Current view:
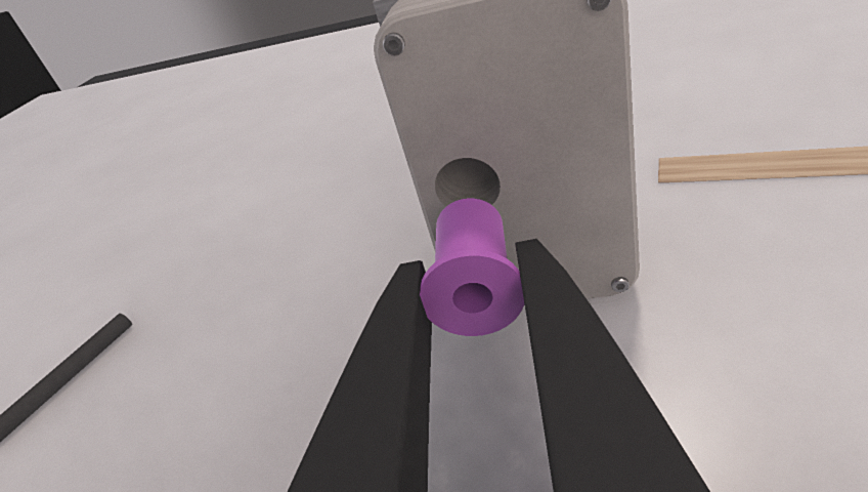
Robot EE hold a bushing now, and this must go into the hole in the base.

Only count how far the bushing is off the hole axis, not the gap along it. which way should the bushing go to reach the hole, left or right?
left

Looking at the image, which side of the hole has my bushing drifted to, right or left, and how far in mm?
Right, 1.4 mm

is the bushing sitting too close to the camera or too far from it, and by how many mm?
too far from the camera, 5.4 mm

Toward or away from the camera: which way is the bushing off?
Away from the camera

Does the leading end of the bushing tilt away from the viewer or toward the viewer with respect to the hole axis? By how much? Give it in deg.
away, 2.1°

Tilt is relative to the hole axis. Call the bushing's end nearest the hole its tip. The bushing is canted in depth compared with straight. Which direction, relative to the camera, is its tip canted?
Away from the camera

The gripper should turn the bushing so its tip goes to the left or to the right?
So the tip goes to the right.

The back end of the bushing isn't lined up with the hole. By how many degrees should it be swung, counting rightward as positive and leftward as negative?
-4.2°

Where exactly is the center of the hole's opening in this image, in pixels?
(467, 186)

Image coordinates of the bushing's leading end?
(469, 226)

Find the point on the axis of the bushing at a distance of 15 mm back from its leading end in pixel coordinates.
(471, 265)

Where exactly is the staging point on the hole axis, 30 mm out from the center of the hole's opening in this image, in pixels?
(459, 264)

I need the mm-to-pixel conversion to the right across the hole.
4.1

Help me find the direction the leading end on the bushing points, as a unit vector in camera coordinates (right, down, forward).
[0.02, -0.59, 0.81]

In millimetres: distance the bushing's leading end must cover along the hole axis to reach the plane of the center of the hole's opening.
9.2 mm

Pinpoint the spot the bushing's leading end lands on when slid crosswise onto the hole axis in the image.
(465, 207)

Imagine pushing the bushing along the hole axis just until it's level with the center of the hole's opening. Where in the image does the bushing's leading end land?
(471, 205)

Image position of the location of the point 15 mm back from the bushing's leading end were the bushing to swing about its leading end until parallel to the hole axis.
(465, 267)
